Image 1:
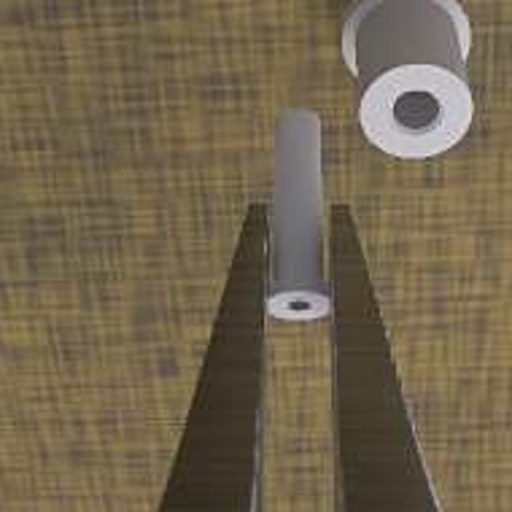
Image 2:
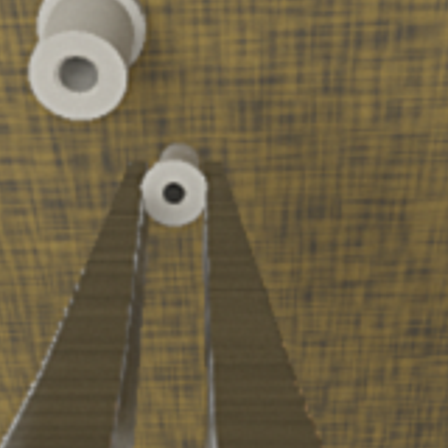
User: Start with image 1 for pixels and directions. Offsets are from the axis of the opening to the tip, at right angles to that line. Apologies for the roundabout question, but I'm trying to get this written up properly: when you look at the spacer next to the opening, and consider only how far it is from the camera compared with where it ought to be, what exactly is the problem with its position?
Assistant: It's too close to the camera
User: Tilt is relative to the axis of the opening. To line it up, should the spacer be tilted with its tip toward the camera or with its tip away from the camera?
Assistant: Tilt it 23.4° with its tip away from the camera.
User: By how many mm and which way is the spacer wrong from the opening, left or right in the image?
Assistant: 17 mm left
